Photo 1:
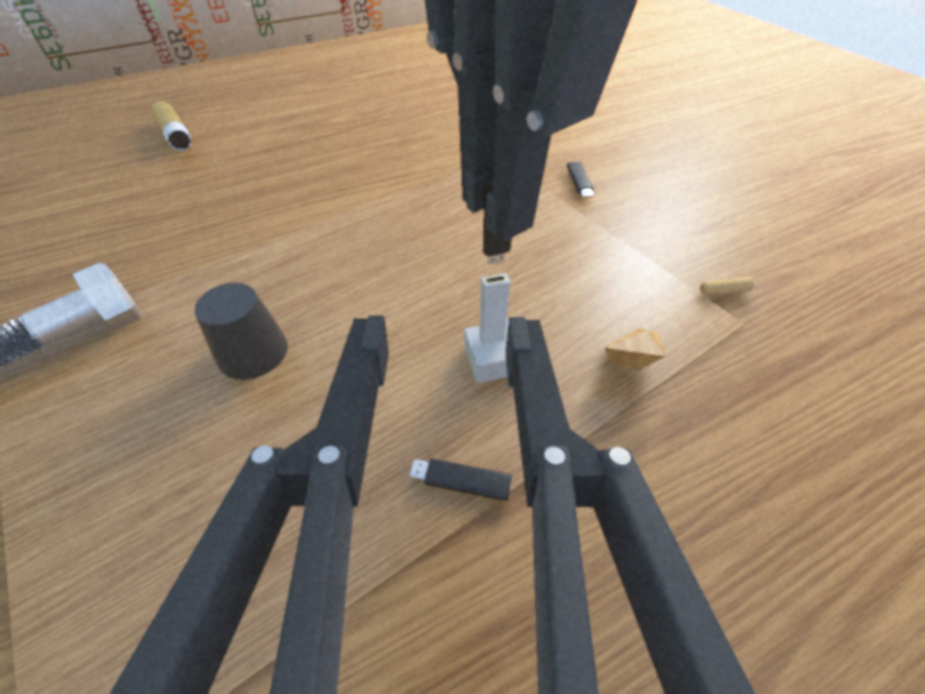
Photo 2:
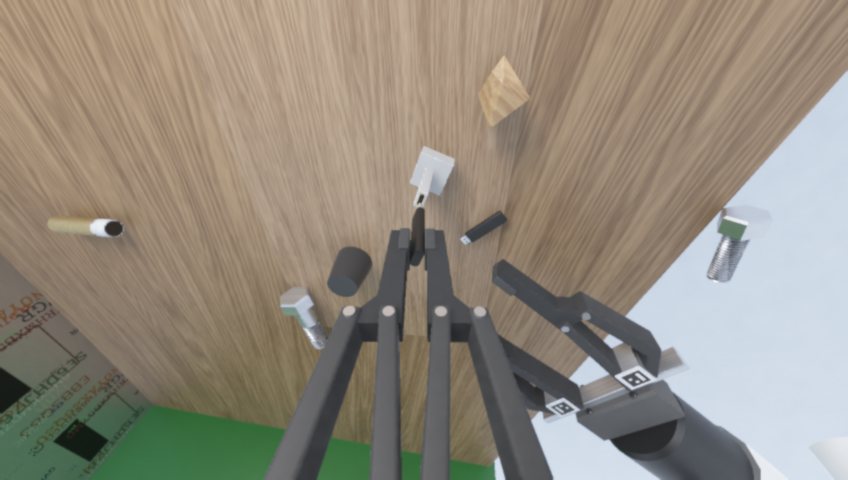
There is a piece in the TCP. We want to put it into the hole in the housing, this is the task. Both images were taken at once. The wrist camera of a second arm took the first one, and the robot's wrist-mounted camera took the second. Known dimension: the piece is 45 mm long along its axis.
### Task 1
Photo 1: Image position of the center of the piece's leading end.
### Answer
(496, 261)
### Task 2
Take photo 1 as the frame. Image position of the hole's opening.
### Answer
(495, 279)
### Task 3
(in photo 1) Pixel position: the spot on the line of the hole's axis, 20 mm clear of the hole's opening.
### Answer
(497, 244)
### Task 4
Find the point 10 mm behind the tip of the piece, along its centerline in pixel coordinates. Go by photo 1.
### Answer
(497, 245)
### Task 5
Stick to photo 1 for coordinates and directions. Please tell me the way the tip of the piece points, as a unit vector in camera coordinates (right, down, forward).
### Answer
[0.02, 0.52, 0.85]
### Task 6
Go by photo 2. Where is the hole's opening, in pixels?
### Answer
(420, 200)
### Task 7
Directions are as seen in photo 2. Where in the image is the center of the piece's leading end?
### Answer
(418, 208)
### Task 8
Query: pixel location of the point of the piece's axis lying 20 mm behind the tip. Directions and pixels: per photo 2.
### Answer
(417, 228)
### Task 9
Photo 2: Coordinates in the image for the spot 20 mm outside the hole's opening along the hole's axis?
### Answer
(416, 215)
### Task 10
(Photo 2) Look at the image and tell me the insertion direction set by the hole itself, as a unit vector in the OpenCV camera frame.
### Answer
[0.11, -0.60, 0.79]
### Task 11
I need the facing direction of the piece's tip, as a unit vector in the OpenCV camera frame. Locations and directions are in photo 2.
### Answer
[0.00, -0.67, 0.74]
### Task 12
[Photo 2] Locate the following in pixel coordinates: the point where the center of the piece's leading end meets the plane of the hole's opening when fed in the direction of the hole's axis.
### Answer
(420, 200)
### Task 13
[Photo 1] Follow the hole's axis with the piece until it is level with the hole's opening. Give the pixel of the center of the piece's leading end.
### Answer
(495, 279)
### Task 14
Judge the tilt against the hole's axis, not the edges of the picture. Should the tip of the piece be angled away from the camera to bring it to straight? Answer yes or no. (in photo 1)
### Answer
no
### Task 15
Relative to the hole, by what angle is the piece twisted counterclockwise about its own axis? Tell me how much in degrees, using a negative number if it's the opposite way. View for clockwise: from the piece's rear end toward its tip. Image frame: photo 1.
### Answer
0
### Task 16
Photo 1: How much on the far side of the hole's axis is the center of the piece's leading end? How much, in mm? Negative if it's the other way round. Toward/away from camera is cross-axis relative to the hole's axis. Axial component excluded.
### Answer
0
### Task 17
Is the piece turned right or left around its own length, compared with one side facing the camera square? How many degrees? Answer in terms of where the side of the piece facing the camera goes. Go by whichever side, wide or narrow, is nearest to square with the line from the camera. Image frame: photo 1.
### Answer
Hard to tell from this view: probably between 9° right and 36° right. I'd look again from closer, or from another side.
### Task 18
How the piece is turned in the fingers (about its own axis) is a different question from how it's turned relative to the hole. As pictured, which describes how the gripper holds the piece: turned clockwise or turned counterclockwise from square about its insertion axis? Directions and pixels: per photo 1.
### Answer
It's held turned clockwise from square.
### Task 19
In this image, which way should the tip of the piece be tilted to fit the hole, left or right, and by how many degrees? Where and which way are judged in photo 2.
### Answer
Right, 8 degrees
